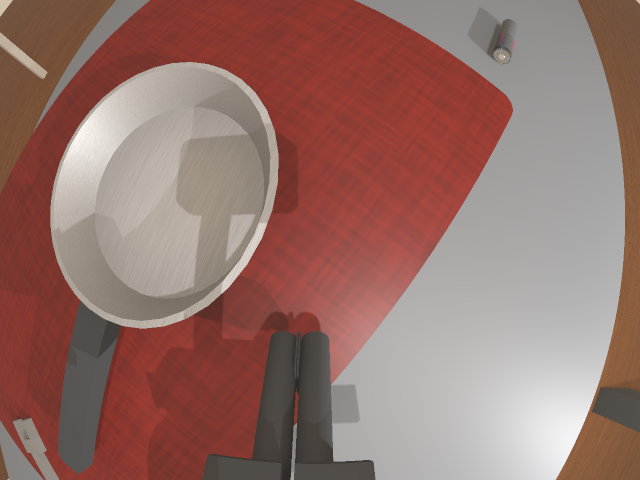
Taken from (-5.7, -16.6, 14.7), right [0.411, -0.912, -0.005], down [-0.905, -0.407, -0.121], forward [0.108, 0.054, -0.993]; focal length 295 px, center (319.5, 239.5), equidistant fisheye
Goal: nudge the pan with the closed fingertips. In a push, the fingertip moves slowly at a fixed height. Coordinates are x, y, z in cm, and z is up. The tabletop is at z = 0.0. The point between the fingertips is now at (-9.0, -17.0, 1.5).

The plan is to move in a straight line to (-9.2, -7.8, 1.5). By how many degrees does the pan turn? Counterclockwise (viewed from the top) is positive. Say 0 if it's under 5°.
-24
